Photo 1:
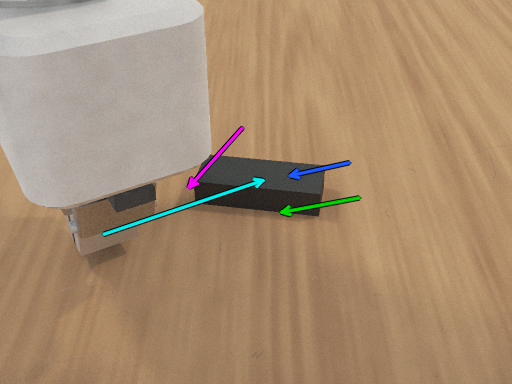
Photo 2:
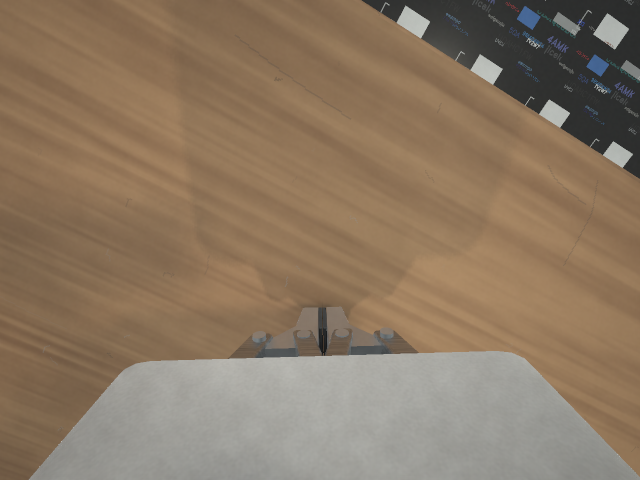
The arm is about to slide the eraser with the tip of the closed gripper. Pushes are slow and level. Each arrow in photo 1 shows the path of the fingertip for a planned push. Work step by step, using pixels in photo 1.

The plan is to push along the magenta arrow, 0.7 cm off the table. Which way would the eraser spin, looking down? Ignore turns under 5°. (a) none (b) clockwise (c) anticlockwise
Center of mass: (260, 184)
Path: (242, 128) to (189, 186)
Looking along the push, its line passes 2.7 cm right of the center of mass.
Pushing on the right turns it counterclockwise.
Answer: c
